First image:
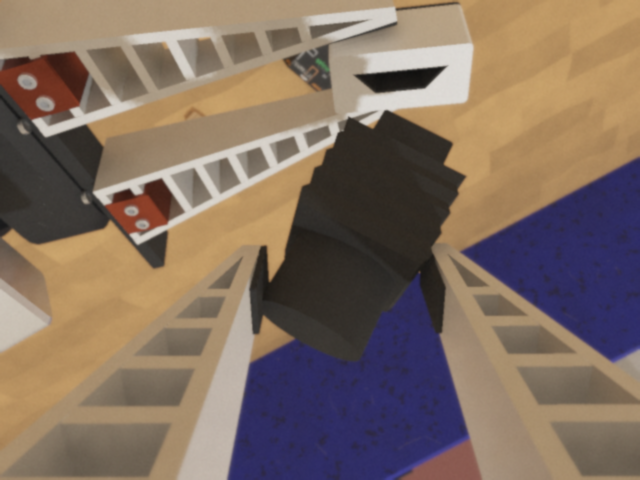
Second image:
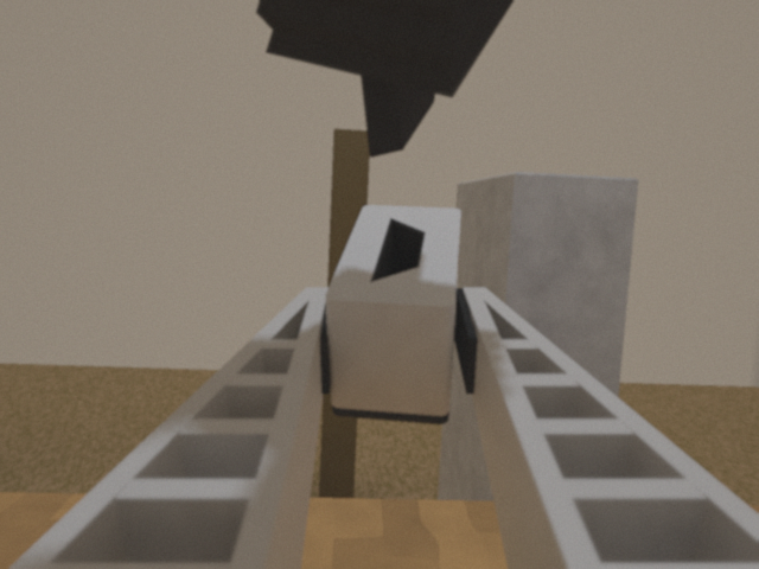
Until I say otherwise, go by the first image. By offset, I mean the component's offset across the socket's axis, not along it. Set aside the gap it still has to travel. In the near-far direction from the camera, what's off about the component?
It's too far from the camera.

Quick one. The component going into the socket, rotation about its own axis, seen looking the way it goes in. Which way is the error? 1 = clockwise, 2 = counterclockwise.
1

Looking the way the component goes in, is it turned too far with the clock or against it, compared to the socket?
With it

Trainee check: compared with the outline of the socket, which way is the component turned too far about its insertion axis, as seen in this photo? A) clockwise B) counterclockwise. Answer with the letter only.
A

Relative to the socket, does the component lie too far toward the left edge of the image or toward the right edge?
It lies too far toward the right edge.

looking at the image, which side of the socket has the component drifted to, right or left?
right

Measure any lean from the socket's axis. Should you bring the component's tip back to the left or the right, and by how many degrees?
The left, 26°
